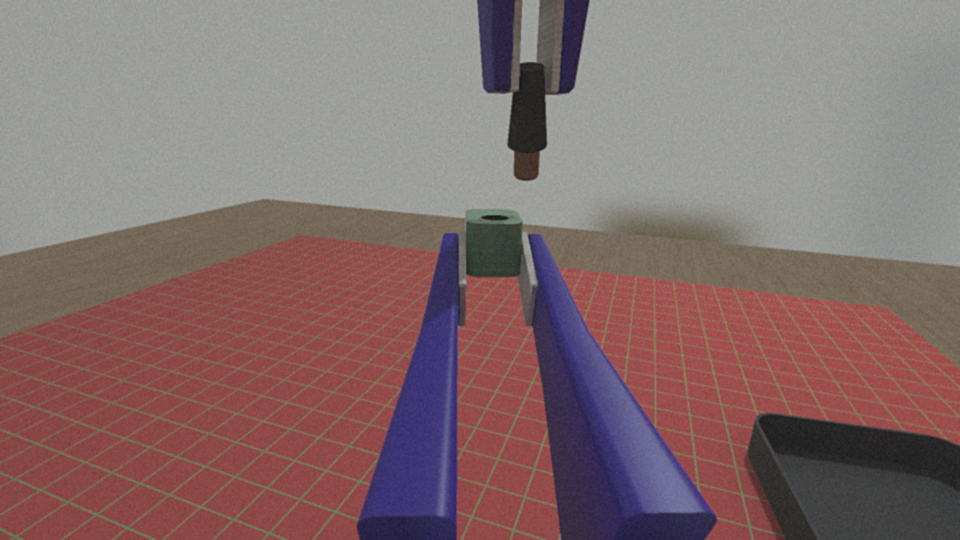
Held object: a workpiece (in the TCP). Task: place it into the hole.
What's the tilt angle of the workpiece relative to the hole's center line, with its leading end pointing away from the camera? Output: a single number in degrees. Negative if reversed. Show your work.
If it were straight, the workpiece would be seen about 84° from end-on
It's seen about 61° from end-on
Its rear end leans 84 - 61 = 23° toward the camera, so its leading end points away from the camera
So: 23
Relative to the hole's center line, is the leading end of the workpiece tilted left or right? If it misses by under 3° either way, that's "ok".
ok
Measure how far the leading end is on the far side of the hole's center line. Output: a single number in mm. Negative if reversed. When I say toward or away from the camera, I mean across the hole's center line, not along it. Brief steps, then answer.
Leading end at [526, 175], hole at [494, 217]
Gap along the axis ≈ 11.8 mm
Pushed straight in, it lands at [524, 212]
Its miss has a component of 5.8 px away from the camera
Scale that way ≈ 0.63 px/mm
Offset = 5.8 / 0.63 = 9.2 mm
So: 9.2
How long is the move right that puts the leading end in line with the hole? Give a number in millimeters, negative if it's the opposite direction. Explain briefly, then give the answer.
Leading end at [526, 175], hole at [494, 217]
Gap along the axis ≈ 11.8 mm
Pushed straight in, it lands at [524, 212]
Its miss has a component of 29.1 px right
Scale that way ≈ 3.24 px/mm
Offset = 29.1 / 3.24 = 9.0 mm
So: -9.0
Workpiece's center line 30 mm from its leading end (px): [529, 75]
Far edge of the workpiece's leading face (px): [525, 169]
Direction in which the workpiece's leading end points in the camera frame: [0.04, 0.77, 0.64]
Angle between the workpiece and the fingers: 23°
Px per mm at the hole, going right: 3.3
